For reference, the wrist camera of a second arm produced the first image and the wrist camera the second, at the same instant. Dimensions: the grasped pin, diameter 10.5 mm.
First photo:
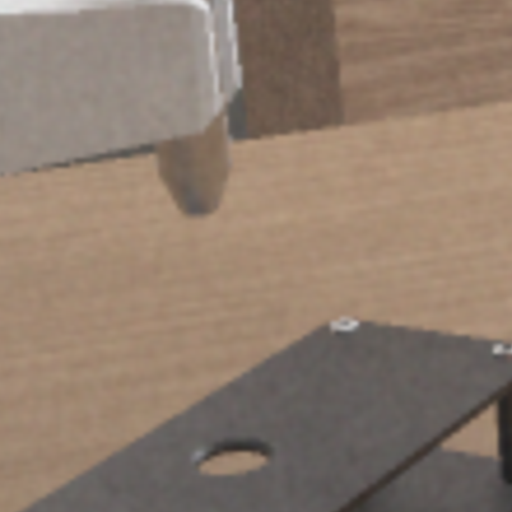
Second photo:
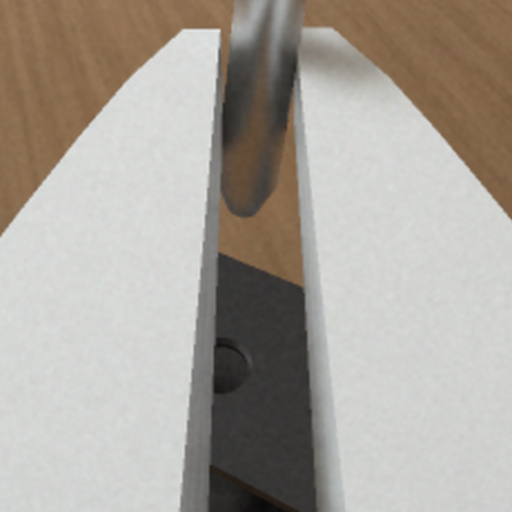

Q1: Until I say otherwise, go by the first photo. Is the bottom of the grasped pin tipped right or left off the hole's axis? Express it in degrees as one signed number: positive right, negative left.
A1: 0
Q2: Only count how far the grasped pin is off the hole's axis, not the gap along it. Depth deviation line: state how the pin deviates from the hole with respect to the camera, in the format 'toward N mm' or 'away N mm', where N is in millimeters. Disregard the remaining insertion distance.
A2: toward 3.1 mm
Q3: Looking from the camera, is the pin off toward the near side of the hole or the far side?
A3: Near side
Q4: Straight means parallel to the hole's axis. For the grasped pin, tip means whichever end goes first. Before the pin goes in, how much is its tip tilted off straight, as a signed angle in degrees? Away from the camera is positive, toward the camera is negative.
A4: +4°
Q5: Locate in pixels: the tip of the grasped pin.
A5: (199, 209)
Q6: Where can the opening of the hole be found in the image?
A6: (232, 456)
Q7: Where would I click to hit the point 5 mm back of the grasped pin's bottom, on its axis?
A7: (195, 176)
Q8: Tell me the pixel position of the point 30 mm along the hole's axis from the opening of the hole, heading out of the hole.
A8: (209, 266)
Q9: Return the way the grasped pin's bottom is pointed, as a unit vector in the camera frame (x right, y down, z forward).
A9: [0.07, 0.92, 0.38]
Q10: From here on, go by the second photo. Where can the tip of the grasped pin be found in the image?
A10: (242, 206)
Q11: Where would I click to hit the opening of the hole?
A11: (220, 365)
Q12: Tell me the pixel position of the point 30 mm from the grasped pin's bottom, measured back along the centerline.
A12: (263, 55)
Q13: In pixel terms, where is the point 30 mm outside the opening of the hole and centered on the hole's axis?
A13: (223, 248)
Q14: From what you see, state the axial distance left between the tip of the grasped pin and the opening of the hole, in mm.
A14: 39.7 mm
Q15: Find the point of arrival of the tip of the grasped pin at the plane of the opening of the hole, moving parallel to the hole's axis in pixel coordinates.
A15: (236, 364)
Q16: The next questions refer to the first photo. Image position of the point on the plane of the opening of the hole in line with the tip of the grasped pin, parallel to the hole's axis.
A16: (230, 465)
